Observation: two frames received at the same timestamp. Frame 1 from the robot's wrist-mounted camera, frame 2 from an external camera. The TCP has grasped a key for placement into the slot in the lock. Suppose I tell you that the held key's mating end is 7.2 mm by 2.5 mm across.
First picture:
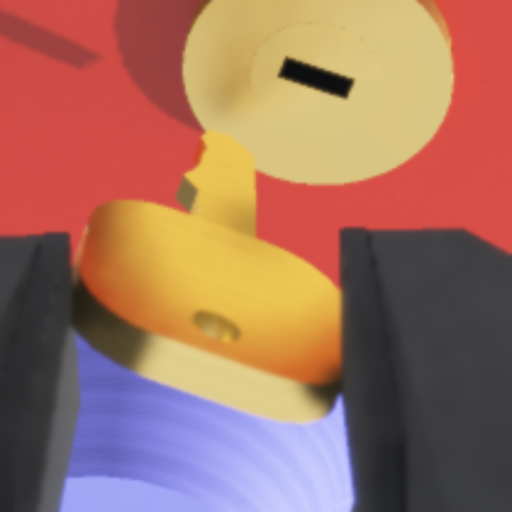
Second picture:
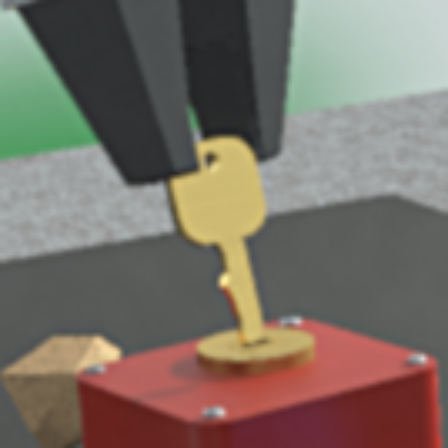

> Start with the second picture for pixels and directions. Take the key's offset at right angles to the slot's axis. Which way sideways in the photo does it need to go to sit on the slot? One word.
right
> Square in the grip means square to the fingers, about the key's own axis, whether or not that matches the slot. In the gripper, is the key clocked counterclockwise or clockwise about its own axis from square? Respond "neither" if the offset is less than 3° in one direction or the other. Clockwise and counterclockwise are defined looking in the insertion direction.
clockwise
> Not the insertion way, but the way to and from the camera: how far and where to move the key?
11.6 mm farther from the camera
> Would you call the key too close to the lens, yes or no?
Yes
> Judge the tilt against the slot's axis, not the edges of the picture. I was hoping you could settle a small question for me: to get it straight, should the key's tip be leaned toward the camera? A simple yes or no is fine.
No
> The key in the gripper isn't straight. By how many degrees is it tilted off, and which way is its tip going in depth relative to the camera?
14°, tip toward the camera
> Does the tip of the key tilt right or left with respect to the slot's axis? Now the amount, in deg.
right, 9°
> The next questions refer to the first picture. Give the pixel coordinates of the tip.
[216, 143]
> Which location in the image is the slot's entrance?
[316, 77]
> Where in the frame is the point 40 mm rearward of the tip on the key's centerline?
[208, 337]
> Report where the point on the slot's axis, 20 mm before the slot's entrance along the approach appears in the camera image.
[305, 206]
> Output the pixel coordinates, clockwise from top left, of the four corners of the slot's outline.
[285, 55], [356, 79], [346, 99], [276, 76]
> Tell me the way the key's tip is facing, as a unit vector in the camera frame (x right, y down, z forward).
[0.06, -0.23, 0.97]
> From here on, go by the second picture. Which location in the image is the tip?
[249, 343]
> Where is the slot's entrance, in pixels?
[255, 343]
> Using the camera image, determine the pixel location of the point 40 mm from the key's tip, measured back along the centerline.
[208, 167]
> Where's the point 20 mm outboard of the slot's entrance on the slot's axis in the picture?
[248, 257]
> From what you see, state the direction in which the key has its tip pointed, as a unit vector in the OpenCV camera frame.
[0.23, 0.97, 0.07]
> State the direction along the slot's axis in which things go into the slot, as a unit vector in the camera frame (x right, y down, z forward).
[0.07, 0.95, 0.31]
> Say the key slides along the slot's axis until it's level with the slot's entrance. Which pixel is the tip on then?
[251, 357]
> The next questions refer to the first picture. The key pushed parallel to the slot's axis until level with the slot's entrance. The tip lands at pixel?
[219, 124]
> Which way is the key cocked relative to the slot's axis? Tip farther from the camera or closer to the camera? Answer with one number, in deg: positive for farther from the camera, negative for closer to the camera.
16
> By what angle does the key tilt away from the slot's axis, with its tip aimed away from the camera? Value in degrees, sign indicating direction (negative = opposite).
16
